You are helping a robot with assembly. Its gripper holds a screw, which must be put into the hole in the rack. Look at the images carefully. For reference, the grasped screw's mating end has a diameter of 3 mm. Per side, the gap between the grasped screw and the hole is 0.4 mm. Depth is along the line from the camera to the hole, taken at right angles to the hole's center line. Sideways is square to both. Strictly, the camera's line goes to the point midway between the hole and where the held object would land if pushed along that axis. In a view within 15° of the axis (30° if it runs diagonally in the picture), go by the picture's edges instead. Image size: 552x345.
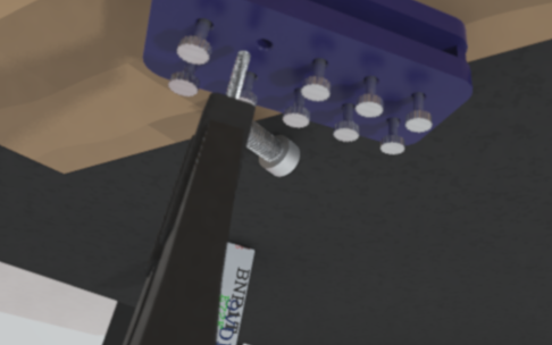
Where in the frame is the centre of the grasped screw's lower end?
(244, 54)
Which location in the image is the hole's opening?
(264, 45)
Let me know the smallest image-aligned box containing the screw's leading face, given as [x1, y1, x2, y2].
[238, 50, 250, 58]
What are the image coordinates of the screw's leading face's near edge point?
(245, 50)
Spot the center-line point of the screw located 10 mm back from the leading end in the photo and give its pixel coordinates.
(234, 87)
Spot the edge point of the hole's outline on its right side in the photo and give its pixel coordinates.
(271, 47)
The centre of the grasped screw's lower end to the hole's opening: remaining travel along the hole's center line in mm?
4.9 mm
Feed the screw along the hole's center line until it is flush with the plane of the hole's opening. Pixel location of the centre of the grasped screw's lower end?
(248, 39)
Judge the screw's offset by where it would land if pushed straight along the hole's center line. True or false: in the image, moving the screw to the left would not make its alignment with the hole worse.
False
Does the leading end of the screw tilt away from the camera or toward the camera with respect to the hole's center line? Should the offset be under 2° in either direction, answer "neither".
neither
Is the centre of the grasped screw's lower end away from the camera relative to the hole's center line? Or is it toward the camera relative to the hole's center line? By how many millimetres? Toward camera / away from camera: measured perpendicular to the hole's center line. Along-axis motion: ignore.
toward, 0.3 mm
